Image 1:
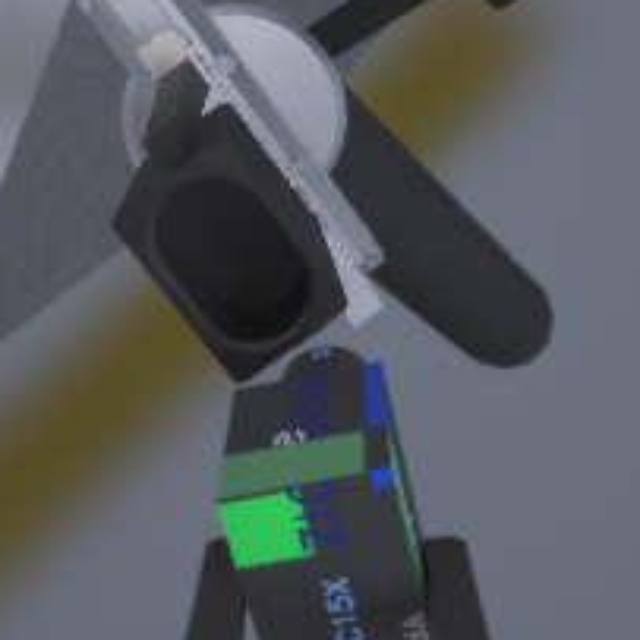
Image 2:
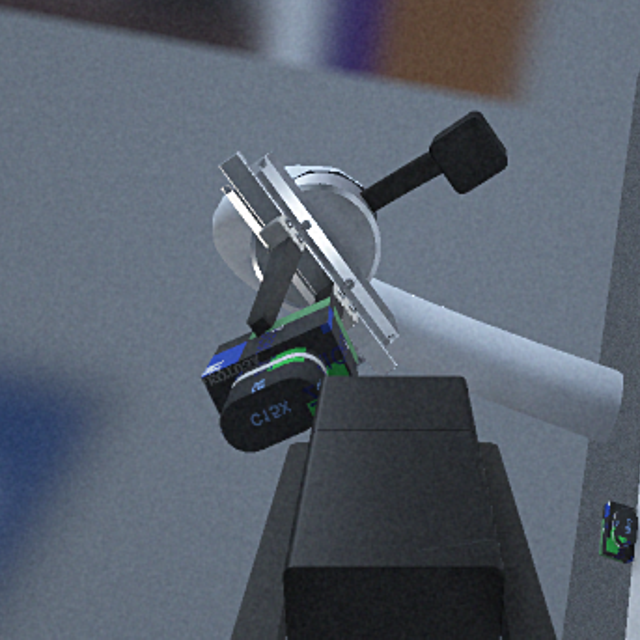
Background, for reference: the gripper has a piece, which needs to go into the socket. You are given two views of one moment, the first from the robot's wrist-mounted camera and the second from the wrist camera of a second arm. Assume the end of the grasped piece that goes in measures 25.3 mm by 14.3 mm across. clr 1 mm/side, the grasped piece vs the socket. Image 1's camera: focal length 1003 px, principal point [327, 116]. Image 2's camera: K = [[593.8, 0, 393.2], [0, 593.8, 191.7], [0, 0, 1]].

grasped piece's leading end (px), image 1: [336, 415]
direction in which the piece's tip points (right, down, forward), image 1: [0.00, -0.29, 0.96]
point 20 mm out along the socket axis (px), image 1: [231, 307]
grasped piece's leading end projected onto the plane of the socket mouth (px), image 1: [334, 409]
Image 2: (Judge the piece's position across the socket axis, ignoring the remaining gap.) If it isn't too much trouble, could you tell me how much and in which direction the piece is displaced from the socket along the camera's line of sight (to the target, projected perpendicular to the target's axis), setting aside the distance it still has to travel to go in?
5.5 mm away from the camera
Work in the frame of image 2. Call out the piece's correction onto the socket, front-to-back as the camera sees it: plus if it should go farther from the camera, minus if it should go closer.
-5.5 mm
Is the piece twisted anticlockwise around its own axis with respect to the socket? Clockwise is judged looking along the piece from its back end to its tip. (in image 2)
no
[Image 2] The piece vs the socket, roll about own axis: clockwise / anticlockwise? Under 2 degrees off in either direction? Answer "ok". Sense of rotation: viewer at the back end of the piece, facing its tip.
clockwise
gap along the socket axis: 2.2 mm
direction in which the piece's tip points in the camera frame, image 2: [0.08, 0.12, -0.99]
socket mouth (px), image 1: [231, 263]
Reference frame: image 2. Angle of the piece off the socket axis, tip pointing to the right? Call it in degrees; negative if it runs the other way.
2.7
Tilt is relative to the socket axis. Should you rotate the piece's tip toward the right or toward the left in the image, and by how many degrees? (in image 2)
Toward the left, 2.7°
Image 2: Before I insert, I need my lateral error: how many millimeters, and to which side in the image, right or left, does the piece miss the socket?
27.3 mm, left
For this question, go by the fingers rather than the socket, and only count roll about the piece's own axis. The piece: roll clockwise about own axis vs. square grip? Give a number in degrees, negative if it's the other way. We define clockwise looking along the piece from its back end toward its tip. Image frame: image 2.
-12.0
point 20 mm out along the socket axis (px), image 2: [393, 366]
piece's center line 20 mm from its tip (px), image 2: [281, 377]
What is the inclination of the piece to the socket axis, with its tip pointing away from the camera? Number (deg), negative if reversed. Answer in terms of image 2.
-10.3
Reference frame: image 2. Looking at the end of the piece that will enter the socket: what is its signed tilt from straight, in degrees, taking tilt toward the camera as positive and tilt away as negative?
10.3°
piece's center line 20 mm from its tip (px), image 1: [336, 503]
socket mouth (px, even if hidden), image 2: [393, 417]
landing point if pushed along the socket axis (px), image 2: [270, 421]
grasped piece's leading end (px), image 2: [272, 415]
